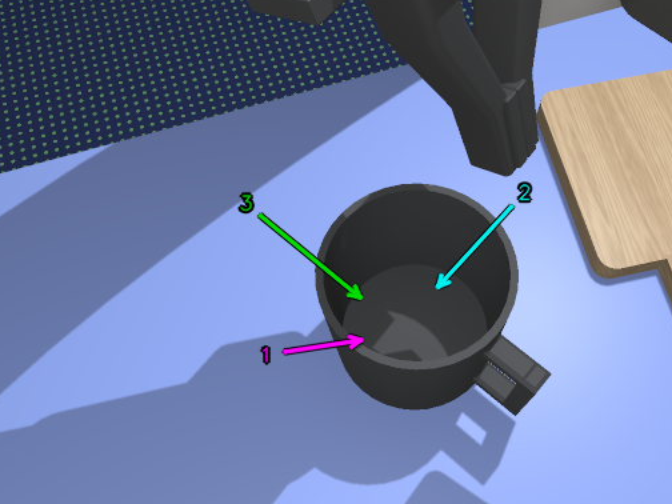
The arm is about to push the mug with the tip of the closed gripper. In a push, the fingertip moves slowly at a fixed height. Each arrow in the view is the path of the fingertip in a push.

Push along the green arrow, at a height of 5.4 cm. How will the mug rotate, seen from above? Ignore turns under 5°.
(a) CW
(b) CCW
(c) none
b
